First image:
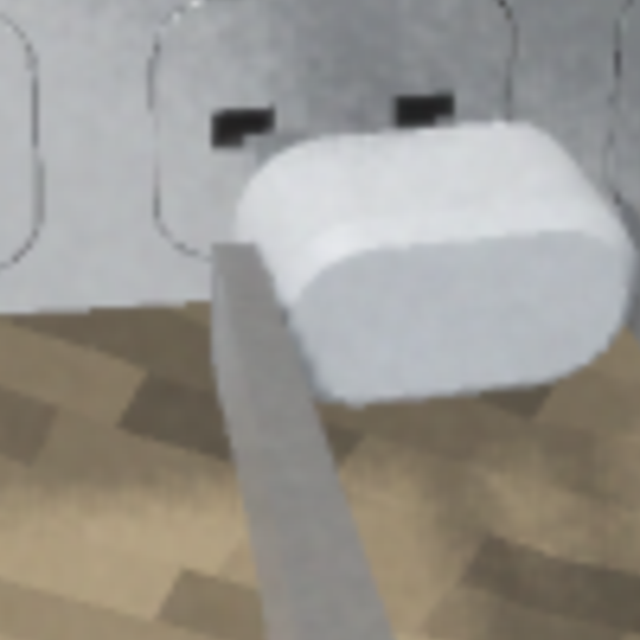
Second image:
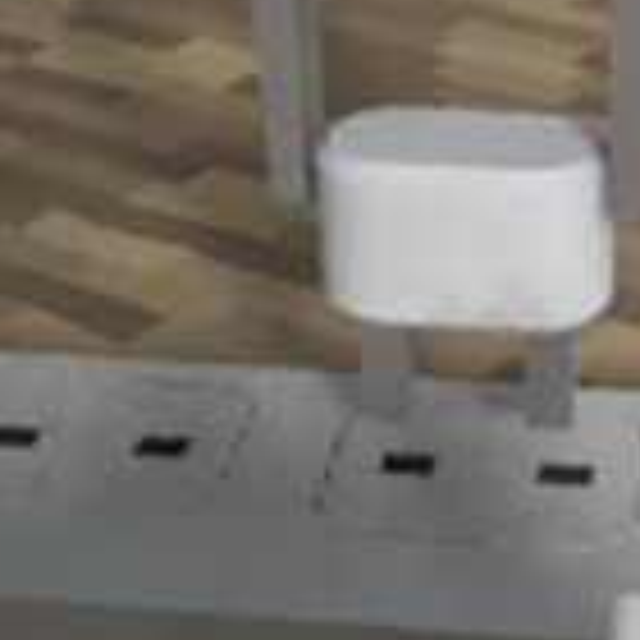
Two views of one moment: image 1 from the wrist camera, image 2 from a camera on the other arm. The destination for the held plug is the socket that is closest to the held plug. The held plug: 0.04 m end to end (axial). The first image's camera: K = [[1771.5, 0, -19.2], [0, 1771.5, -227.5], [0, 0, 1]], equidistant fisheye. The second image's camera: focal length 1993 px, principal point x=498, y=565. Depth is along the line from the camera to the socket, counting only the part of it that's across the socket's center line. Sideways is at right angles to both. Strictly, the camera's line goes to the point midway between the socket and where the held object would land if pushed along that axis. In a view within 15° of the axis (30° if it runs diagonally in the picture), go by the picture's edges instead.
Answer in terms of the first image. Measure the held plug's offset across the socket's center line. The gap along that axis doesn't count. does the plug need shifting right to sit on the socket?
no

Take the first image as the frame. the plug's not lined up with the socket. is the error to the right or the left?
to the right

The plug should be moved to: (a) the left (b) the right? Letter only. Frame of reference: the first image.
a
